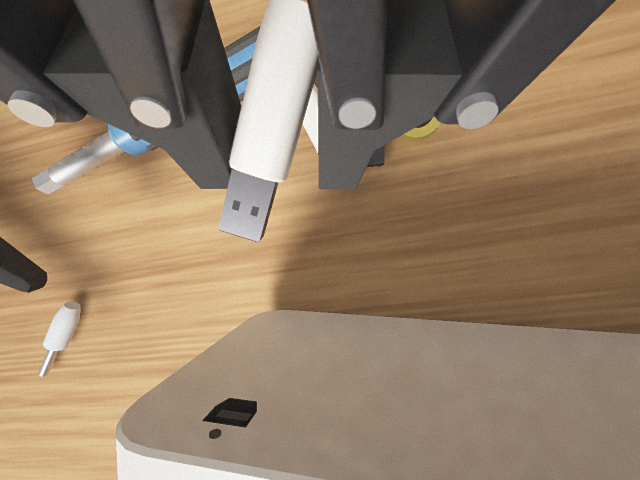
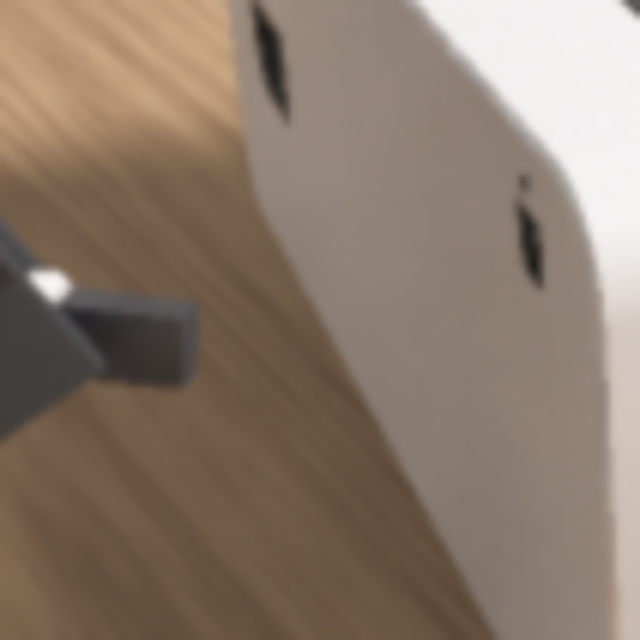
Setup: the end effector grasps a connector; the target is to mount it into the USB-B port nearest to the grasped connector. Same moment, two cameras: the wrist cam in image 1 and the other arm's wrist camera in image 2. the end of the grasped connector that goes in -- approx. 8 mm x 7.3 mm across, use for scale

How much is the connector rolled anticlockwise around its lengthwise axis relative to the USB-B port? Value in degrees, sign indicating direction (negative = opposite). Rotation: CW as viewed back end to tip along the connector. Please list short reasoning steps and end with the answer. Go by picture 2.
Across its tip, its midline runs from (189, 384) to (193, 310)
Matched to the USB-B port, that would run from (191, 381) to (192, 312)
So it's rolled about 12° anticlockwise
Answer: 12
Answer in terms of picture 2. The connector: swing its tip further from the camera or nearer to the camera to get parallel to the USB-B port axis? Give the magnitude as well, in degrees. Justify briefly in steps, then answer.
If it were straight, the connector would be seen about 85° from end-on
It's seen about 99° from end-on
Its back end leans 99 - 85 = 14° further from the camera, so its tip points nearer to the camera
Answer: Further, 14°
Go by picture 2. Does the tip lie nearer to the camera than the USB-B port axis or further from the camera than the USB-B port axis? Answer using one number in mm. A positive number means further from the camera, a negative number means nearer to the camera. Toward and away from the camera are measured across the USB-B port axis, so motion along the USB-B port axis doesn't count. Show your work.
Picture 2: tip at (191, 347), USB-B port at (530, 246)
Picture 1: tip at (243, 232), USB-B port at (233, 411)
Let g be the gap along the axis, d the offset away from picture 2's camera, and s the offset downward in picture 2
s ≈ 5.1 mm
In picture 2 it looks 33.2 mm out along the axis: 0.97 g + 0.24 d = 33.2
In picture 1 it looks 2.3 mm across the axis (right is positive): 1.0 d + 0.05 s = 2.3
Solving: g = 33.7 mm, d = 2.0 mm
Answer: 2.0
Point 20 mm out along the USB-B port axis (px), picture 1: (232, 307)
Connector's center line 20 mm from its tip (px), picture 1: (269, 130)
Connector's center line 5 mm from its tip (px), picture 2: (136, 341)
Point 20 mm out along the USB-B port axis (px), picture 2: (330, 274)
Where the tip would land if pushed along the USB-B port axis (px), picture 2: (534, 296)
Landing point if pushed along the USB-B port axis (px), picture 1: (245, 395)
